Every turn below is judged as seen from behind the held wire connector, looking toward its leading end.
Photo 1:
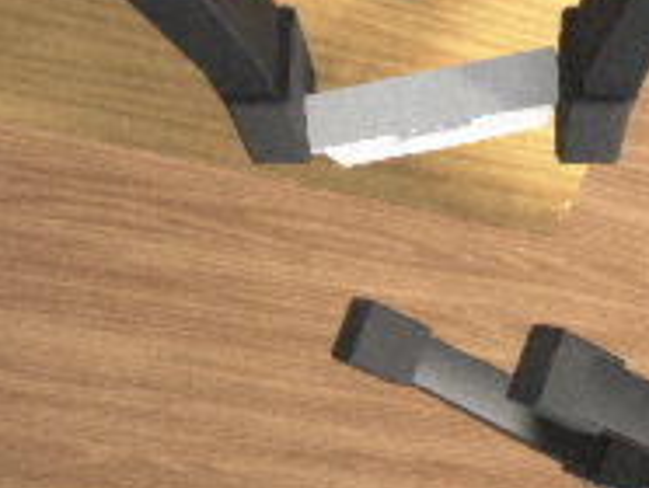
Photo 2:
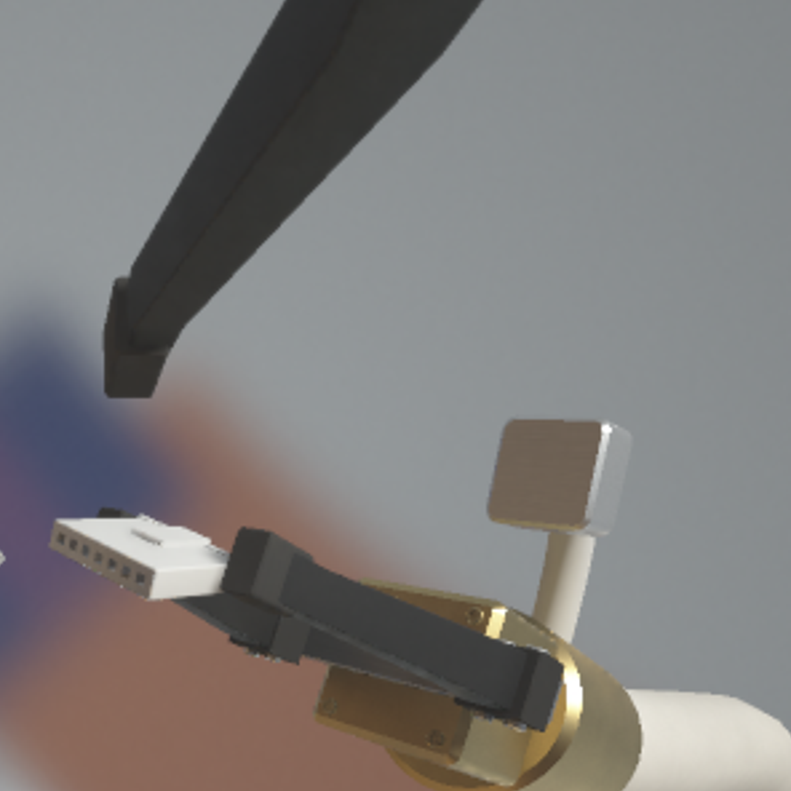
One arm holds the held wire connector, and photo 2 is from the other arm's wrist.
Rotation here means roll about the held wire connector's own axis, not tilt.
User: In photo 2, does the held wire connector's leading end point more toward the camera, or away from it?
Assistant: Toward
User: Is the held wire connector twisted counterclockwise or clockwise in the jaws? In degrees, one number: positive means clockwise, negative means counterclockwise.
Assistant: -11.3
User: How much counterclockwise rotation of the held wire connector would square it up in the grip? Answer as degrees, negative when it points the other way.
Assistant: -11.3
